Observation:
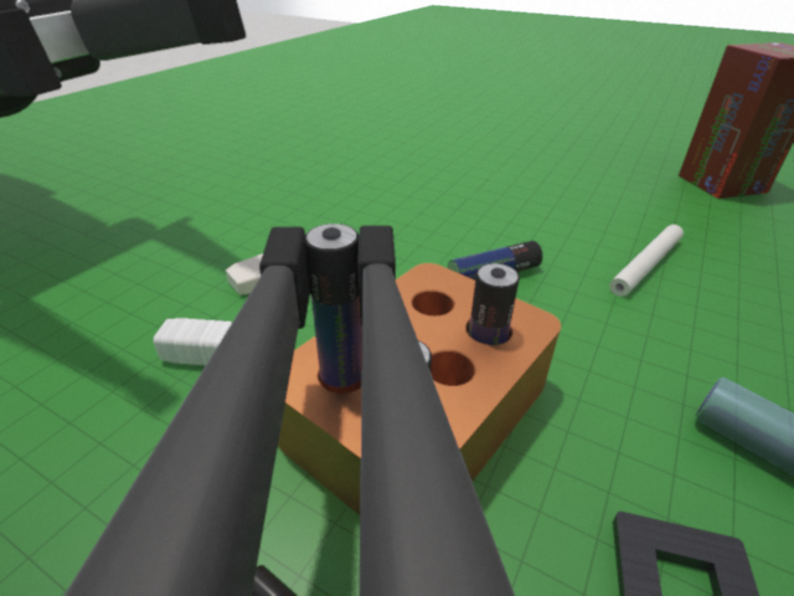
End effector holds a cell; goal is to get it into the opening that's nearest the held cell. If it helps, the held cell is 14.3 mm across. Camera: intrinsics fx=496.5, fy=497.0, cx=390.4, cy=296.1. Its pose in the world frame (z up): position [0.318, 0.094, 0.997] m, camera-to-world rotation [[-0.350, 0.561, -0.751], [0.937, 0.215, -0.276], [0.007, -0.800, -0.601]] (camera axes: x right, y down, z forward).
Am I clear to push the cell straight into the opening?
Yes. It's lined up and straight, so guide it straight in.

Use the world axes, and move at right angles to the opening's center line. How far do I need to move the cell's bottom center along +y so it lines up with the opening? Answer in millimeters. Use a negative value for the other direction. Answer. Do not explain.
0.3

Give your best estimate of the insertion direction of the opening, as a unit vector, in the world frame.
[0.00, 0.00, -1.00]

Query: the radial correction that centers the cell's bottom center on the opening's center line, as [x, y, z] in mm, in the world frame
[-0.5, 0.3, 0.0]
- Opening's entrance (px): [343, 373]
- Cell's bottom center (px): [341, 371]
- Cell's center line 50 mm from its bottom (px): [331, 235]
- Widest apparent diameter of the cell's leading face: 44 px
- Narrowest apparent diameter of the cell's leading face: 32 px
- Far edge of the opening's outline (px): [342, 356]
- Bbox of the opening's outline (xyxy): [318, 356, 368, 392]
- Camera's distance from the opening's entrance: 16.4 cm
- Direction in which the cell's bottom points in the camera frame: [-0.01, 0.80, 0.60]
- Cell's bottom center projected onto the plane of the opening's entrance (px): [342, 374]
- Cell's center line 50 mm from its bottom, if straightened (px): [331, 236]
